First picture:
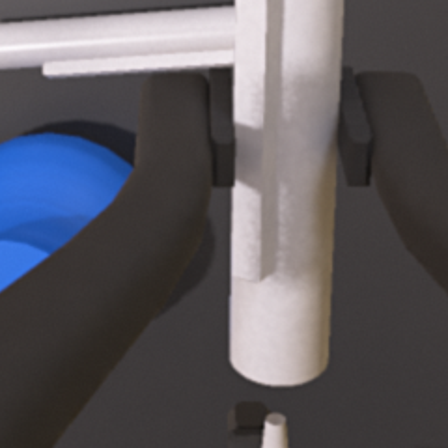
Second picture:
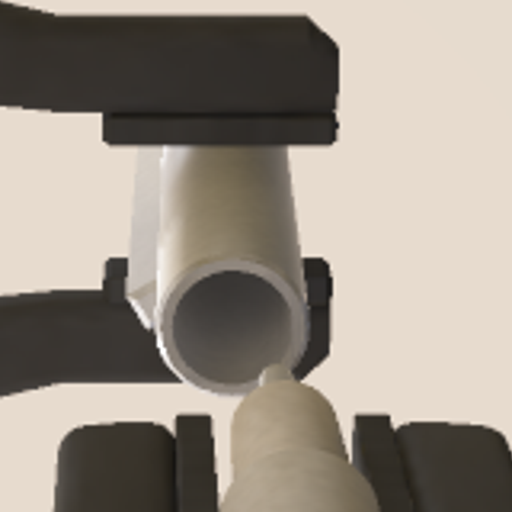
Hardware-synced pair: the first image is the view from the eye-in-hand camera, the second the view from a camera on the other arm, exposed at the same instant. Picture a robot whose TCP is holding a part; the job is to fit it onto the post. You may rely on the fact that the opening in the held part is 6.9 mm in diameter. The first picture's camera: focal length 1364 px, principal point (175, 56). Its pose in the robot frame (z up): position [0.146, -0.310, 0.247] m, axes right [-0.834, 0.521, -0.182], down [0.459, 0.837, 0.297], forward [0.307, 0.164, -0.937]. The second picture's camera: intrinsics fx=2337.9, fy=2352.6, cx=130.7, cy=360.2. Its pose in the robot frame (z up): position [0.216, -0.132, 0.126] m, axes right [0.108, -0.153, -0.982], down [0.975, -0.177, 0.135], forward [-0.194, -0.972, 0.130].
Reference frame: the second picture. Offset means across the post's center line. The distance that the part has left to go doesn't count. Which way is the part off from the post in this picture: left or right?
left

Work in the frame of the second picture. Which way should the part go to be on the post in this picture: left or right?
right

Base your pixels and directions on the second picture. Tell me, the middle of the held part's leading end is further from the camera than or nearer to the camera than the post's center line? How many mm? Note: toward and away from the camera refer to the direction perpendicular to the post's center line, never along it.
nearer, 0.3 mm

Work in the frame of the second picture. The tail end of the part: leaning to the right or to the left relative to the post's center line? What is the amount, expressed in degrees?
right, 1°

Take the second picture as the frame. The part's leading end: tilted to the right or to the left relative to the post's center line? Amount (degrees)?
left, 1°
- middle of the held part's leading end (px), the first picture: (278, 359)
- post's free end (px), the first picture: (275, 419)
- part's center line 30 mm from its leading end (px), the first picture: (287, 48)
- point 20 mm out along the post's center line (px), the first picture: (279, 231)
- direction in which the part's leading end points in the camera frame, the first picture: [0.00, 0.94, 0.35]
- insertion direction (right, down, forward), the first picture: [0.01, 0.93, 0.37]
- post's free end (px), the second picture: (276, 380)
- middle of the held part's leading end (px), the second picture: (232, 328)
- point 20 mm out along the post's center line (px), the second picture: (257, 261)
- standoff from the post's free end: 8.0 mm
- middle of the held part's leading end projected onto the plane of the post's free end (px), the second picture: (238, 379)
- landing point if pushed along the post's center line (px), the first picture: (277, 432)

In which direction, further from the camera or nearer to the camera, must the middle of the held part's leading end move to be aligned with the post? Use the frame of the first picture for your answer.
further

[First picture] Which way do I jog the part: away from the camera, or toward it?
away
